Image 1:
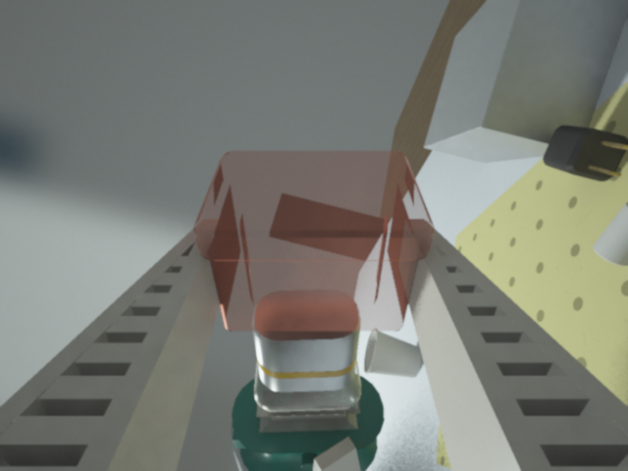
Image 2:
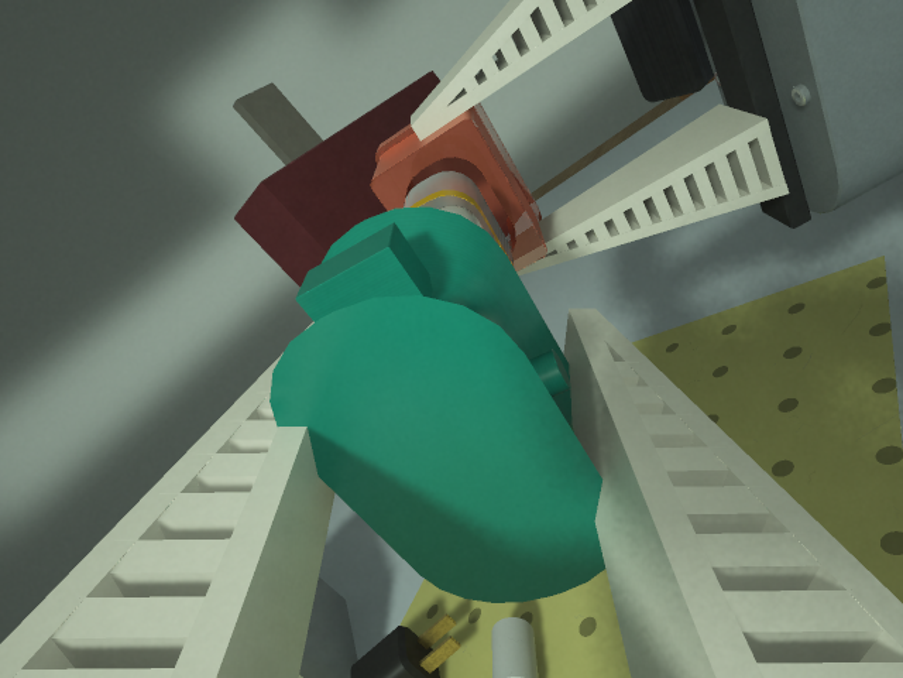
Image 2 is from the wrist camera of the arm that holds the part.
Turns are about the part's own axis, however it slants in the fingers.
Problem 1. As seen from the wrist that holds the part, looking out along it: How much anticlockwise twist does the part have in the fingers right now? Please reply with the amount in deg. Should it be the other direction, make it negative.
+29
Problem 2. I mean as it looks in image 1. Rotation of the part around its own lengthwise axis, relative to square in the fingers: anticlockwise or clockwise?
Clockwise
